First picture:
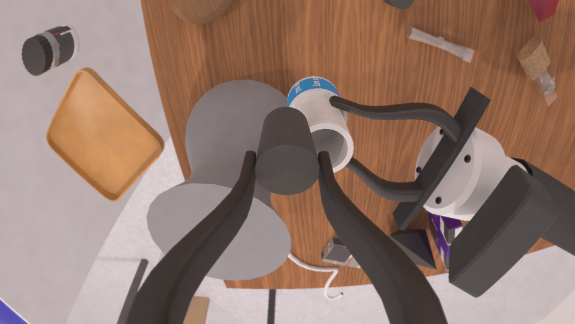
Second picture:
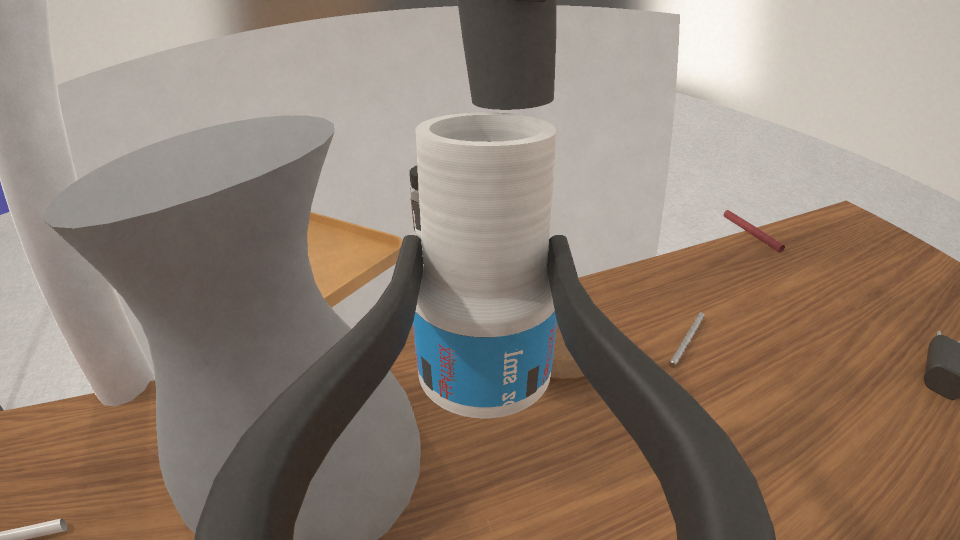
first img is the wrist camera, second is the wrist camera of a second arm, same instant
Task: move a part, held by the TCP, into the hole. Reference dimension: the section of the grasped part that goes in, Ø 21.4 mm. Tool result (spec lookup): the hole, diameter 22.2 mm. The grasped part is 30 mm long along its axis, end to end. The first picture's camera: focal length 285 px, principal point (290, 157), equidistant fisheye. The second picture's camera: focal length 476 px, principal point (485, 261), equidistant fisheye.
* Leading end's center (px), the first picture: (285, 126)
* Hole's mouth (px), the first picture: (324, 150)
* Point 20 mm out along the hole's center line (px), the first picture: (329, 175)
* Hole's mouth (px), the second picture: (485, 126)
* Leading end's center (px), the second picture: (512, 99)
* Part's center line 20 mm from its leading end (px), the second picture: (508, 16)
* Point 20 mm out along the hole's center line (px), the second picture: (486, 25)
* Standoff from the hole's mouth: 2 mm
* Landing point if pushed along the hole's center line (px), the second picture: (512, 106)
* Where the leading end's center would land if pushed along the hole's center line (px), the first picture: (285, 125)
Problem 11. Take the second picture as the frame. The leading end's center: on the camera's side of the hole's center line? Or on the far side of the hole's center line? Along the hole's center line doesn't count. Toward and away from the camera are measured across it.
Far side
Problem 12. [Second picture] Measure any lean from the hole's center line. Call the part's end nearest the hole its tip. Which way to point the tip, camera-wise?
Toward the camera.
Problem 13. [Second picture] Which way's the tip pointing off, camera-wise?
Away from the camera.
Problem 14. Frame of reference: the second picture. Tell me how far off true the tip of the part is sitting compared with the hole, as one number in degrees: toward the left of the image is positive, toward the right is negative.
-4°
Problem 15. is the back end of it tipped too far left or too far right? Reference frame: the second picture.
left
